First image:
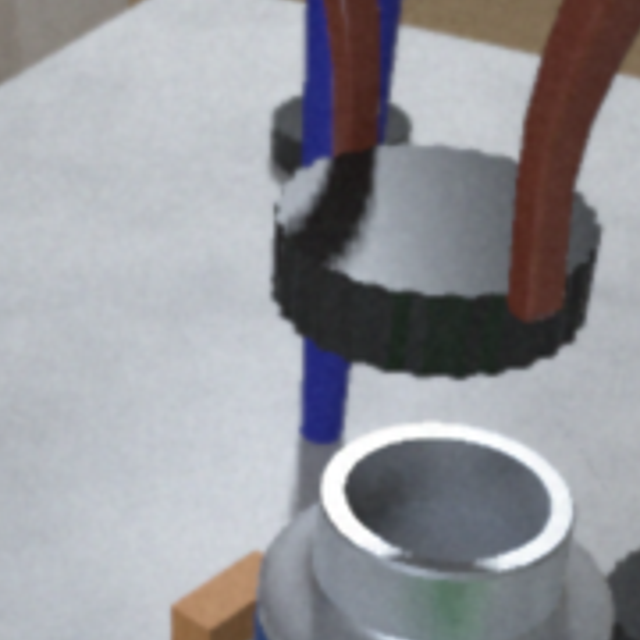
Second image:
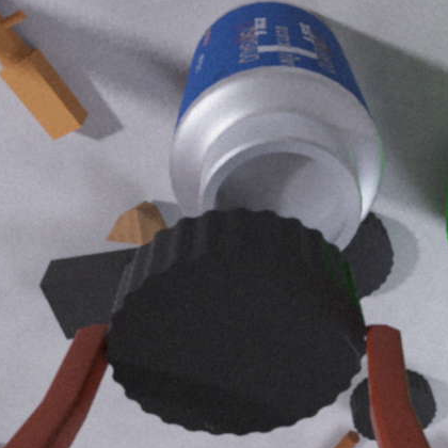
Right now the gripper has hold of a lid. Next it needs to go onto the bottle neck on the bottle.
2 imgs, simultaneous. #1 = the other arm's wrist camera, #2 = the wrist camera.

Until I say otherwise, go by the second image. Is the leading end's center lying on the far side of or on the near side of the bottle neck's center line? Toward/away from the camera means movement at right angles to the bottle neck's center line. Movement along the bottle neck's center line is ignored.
far side

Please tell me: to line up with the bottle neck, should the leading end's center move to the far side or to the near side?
near side

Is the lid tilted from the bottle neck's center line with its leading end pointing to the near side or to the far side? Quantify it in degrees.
0 degrees
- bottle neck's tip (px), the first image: [447, 495]
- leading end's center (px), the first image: [427, 294]
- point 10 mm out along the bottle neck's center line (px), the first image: [454, 443]
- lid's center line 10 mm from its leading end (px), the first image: [434, 234]
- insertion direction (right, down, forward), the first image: [-0.02, 0.78, 0.63]
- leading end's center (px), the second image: [241, 306]
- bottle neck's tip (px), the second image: [282, 212]
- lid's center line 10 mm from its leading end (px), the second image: [240, 342]
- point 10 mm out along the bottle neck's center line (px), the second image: [284, 236]
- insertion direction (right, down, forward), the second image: [-0.12, -0.56, 0.82]
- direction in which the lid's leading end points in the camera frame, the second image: [-0.12, -0.56, 0.82]
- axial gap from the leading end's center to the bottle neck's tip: 31.2 mm
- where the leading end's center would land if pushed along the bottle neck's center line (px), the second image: [242, 221]
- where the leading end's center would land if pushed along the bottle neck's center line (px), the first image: [408, 463]

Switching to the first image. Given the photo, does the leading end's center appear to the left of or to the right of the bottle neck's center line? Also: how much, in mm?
left, 6.7 mm

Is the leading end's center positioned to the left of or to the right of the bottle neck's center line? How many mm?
left, 6.7 mm
